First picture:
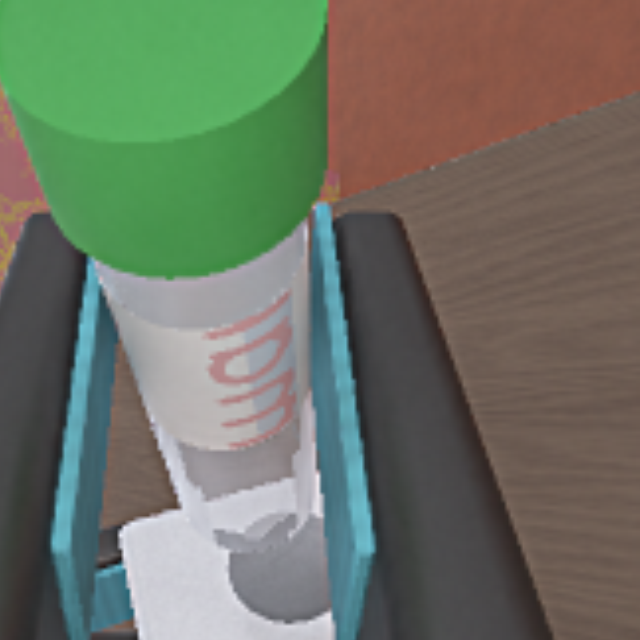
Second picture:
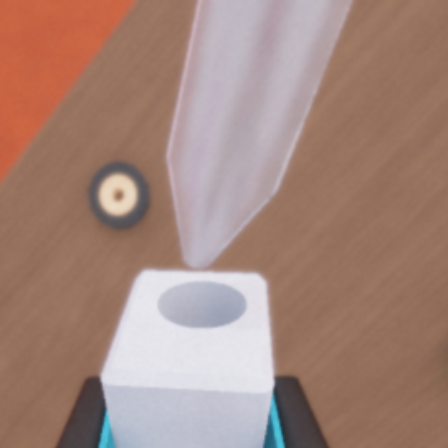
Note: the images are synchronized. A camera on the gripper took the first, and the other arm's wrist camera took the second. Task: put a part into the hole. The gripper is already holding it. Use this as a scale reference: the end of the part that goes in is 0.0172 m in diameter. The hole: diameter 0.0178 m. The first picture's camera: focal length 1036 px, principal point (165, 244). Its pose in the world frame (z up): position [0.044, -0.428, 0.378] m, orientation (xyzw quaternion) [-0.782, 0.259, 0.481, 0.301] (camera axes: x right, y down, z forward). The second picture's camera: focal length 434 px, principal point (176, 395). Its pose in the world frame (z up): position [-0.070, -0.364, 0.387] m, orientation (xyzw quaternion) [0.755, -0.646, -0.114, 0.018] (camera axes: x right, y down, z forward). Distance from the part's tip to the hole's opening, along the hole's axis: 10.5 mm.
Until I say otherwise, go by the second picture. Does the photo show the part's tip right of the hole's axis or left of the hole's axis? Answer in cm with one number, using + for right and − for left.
-0.12
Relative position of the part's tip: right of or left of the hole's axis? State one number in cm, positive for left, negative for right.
0.12
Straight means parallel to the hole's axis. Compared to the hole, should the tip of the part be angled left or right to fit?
Right.
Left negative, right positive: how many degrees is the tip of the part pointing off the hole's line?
-15°
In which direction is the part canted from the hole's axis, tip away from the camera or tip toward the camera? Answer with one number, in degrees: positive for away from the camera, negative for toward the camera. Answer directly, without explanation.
3
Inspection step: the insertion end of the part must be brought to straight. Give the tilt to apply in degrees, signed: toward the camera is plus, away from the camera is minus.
3°
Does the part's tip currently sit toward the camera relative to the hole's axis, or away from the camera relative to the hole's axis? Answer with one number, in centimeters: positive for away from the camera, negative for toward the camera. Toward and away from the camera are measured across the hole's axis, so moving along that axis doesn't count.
-0.37
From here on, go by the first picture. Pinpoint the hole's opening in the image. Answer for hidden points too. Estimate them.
(290, 564)
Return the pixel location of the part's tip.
(254, 524)
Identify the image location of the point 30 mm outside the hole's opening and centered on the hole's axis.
(268, 432)
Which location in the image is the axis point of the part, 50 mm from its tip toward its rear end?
(221, 354)
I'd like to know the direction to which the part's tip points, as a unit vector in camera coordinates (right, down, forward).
[0.13, 0.55, 0.82]
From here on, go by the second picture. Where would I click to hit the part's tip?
(195, 262)
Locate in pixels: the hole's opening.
(201, 303)
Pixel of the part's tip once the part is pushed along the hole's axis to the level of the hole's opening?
(195, 313)
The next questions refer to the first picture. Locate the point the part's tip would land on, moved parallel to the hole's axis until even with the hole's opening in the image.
(262, 566)
